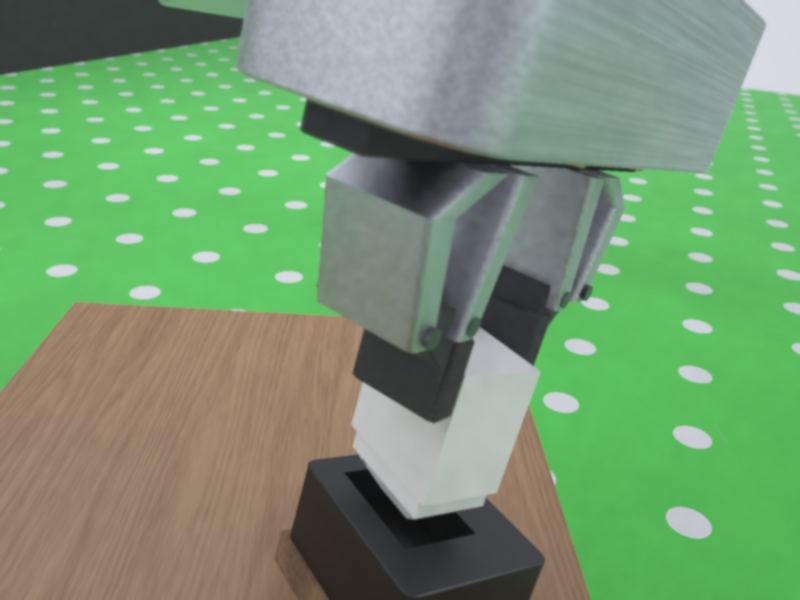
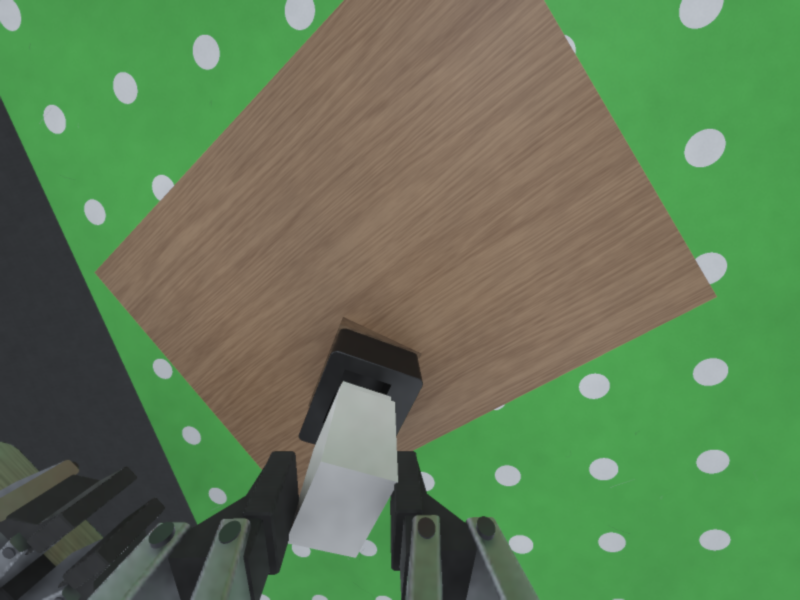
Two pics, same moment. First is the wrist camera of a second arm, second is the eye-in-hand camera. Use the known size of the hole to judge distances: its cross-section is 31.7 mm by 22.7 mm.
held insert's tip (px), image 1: [407, 500]
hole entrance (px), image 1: [408, 502]
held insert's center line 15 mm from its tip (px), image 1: [422, 453]
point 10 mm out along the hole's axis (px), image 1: [418, 470]
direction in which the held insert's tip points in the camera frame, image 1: [-0.26, 0.91, 0.33]
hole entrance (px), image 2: [356, 404]
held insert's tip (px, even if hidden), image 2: [356, 404]
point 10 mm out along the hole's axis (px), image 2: [354, 419]
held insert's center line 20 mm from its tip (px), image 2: [351, 438]
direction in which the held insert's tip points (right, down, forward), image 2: [-0.05, -0.31, 0.95]
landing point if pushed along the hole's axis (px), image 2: [356, 403]
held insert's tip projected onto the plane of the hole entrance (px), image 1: [407, 501]
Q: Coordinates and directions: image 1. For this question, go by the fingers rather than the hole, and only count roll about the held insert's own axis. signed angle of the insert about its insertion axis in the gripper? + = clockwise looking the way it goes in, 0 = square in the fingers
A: +19.9°
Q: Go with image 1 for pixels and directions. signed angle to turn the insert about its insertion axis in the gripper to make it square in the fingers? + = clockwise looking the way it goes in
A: -19.9°
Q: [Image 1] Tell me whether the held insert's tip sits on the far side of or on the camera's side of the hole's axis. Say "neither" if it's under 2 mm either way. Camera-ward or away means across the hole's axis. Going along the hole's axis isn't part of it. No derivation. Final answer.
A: neither
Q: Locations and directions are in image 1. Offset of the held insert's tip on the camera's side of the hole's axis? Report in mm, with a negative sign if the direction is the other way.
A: -0.3
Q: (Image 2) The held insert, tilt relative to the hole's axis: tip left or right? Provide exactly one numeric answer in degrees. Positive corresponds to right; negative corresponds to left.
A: 0.1
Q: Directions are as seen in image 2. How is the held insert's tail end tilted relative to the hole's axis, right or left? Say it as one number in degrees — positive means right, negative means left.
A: -0.1
